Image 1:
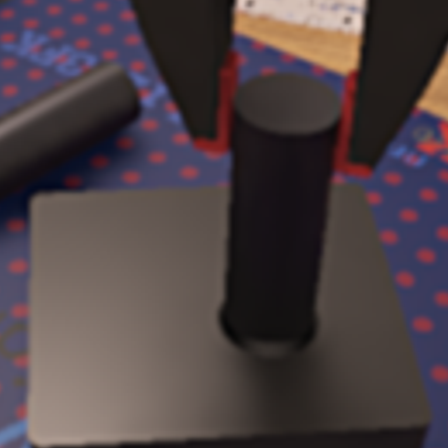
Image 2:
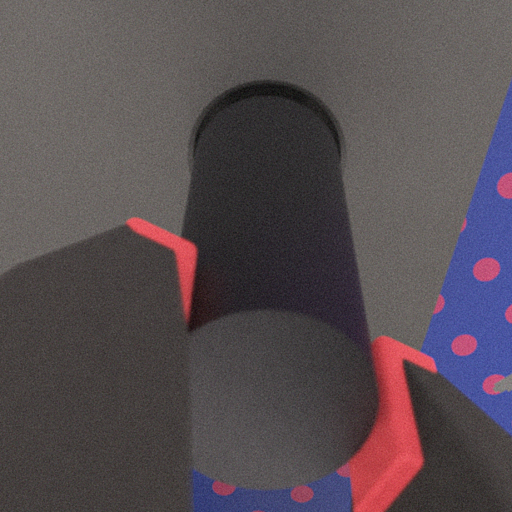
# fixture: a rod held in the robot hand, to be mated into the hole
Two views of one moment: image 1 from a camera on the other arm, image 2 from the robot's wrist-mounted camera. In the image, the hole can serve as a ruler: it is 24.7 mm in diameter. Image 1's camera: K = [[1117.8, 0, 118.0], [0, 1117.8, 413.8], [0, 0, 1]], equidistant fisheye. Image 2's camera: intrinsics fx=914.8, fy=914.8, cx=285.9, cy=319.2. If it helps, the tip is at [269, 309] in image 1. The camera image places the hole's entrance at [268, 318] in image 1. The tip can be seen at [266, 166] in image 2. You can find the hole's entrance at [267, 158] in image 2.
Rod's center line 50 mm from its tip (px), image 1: [283, 151]
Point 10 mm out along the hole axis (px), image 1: [271, 290]
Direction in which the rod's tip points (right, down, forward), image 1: [0.03, 0.64, 0.77]
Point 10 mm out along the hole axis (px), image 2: [267, 182]
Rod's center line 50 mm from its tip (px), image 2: [266, 334]
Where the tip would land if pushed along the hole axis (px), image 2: [266, 158]
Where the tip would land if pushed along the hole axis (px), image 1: [268, 318]
